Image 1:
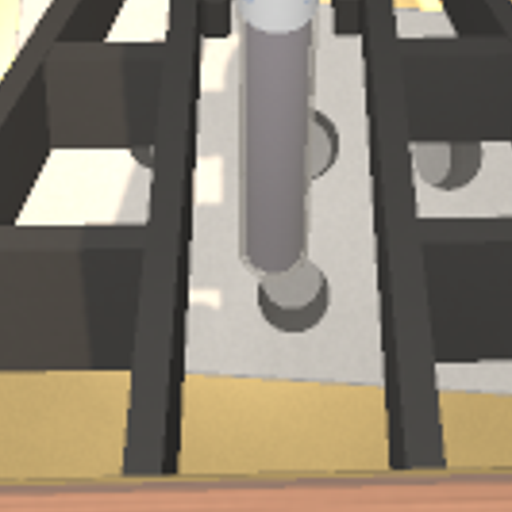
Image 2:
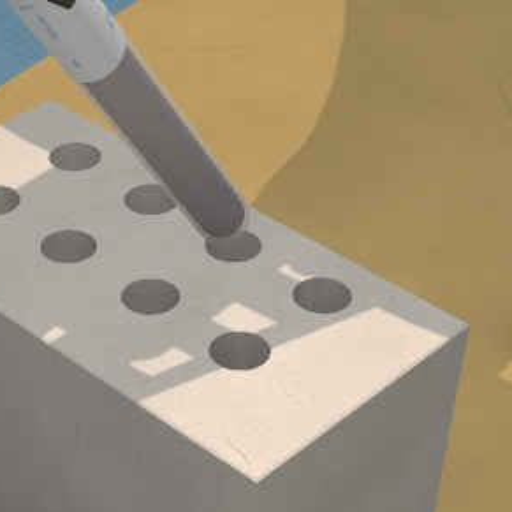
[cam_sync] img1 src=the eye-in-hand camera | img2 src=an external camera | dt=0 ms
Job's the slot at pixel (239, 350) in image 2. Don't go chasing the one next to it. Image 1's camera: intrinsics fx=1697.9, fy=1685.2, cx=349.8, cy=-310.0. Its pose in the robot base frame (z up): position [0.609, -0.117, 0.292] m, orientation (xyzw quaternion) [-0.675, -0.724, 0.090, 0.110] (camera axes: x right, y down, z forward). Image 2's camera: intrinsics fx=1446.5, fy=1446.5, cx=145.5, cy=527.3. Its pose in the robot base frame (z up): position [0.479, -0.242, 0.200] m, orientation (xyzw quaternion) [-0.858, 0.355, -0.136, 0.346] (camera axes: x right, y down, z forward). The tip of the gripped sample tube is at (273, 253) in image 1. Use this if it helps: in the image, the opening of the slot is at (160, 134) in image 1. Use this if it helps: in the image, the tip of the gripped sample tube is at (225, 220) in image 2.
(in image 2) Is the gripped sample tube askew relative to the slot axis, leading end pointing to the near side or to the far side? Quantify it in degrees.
Far side, 29°
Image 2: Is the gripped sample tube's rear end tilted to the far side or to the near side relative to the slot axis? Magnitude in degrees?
Near side, 29°
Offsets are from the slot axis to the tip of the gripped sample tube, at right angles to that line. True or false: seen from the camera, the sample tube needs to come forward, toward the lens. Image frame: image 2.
True
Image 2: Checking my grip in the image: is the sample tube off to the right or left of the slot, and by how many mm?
Left, 3 mm
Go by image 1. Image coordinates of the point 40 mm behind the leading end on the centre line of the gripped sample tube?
(277, 43)
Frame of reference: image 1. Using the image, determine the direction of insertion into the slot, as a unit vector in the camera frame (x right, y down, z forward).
[-0.04, 0.28, 0.96]
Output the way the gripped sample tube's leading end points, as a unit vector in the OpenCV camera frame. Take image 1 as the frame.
[-0.04, 0.78, 0.63]
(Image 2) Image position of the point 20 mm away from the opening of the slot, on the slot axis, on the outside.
(244, 236)
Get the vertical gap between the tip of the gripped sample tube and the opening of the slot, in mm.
9 mm
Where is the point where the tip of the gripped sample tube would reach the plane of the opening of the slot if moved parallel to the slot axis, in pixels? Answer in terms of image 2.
(224, 267)
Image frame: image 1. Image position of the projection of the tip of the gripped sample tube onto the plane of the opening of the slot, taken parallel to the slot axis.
(273, 250)
